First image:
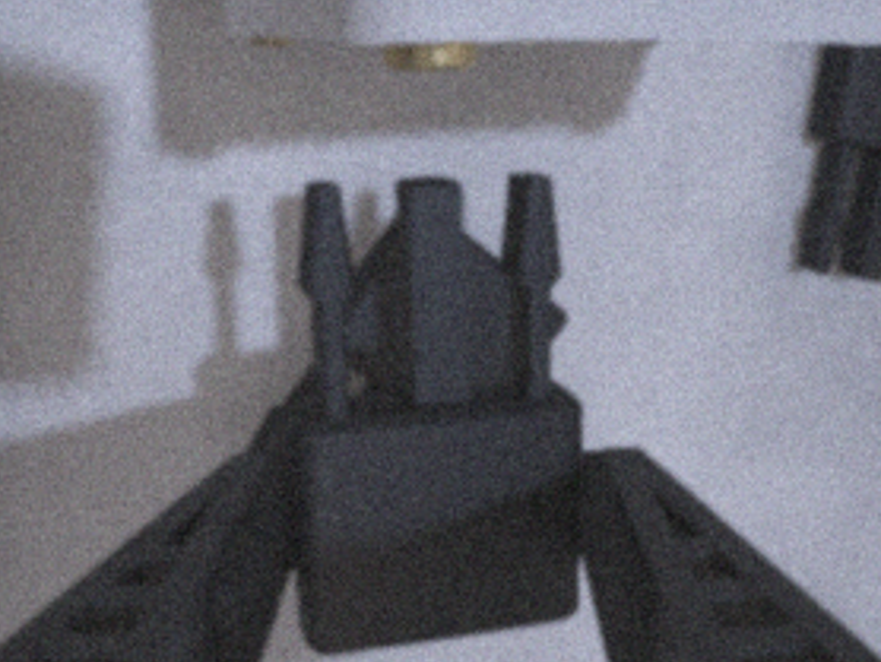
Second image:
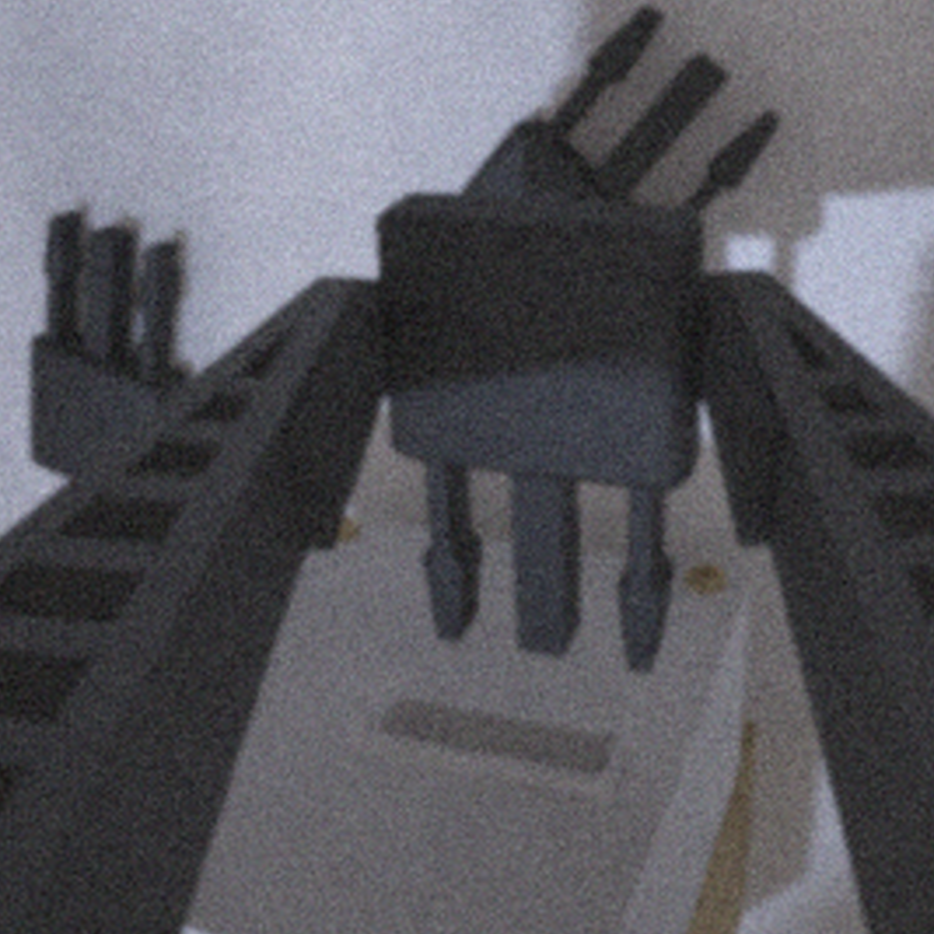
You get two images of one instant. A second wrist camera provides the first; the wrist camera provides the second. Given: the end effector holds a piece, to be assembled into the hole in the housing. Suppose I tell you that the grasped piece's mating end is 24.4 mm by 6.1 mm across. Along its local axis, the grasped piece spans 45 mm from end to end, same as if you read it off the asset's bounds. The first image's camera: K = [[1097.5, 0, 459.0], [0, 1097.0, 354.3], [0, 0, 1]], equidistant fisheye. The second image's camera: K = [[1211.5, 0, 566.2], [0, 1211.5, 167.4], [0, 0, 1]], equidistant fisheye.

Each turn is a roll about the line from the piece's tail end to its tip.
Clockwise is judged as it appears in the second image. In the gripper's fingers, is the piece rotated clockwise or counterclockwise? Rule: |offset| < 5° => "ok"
clockwise
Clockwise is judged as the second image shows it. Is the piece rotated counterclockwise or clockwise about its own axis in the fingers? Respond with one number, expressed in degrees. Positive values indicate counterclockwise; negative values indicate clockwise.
-16
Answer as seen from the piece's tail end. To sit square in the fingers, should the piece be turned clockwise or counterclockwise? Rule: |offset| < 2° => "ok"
counterclockwise
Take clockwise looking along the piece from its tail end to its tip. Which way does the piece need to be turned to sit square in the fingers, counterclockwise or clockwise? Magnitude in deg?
counterclockwise, 16°
